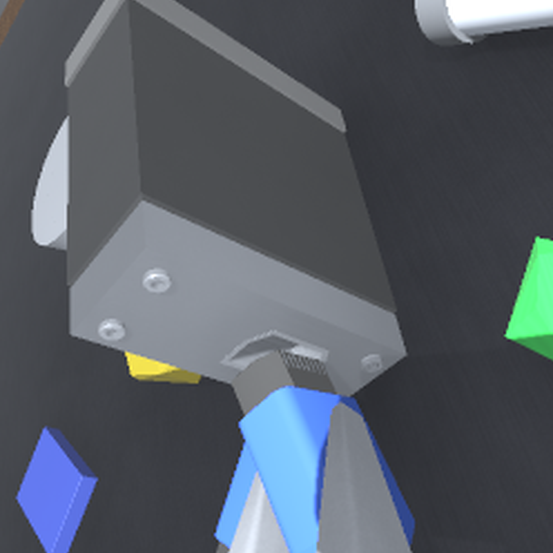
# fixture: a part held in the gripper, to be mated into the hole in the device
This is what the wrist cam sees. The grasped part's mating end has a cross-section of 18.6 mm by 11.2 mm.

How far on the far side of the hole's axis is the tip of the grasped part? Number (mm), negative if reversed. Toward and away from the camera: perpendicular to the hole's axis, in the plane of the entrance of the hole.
-4

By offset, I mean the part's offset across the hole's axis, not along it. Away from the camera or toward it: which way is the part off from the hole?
toward

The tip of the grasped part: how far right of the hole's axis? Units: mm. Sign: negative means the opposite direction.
0

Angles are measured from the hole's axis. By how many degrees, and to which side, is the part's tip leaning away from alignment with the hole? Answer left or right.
12 degrees, left

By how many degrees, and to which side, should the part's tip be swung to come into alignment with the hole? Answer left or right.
12 degrees, right

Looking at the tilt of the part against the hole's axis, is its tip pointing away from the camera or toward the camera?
toward

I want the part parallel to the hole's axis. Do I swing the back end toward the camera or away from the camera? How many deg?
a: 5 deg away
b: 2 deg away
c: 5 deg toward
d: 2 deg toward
c
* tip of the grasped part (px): [281, 370]
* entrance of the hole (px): [281, 358]
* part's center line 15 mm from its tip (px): [309, 433]
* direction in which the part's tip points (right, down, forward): [-0.38, -0.81, 0.45]
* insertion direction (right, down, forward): [-0.17, -0.82, 0.54]
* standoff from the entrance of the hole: 5 mm
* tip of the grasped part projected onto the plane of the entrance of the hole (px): [277, 349]
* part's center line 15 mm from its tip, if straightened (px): [292, 435]
